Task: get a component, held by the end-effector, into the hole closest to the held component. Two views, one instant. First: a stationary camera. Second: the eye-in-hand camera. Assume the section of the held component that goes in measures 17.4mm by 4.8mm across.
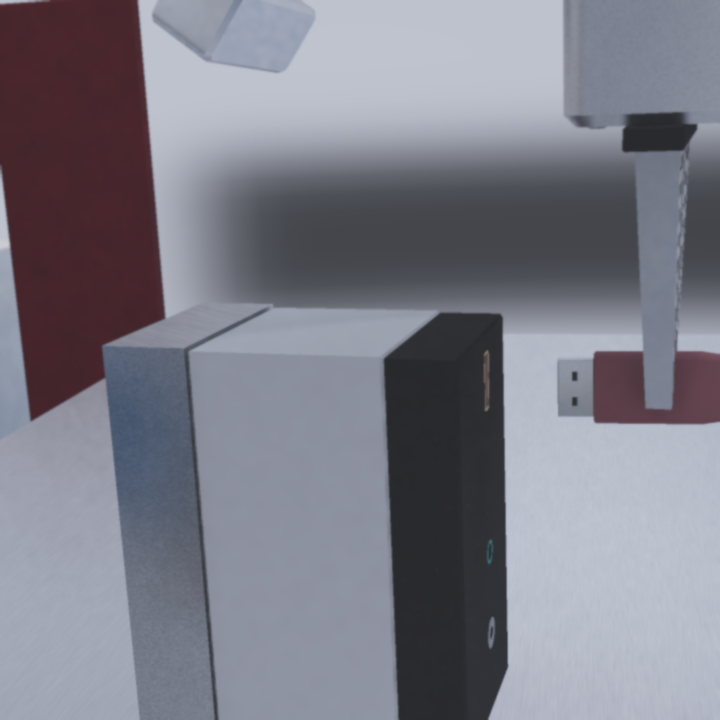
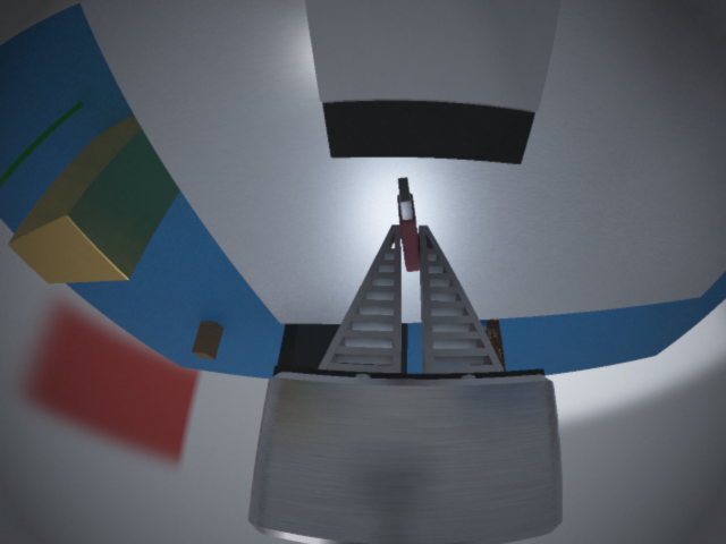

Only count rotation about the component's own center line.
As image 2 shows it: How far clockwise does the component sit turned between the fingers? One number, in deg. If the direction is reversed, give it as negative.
-3
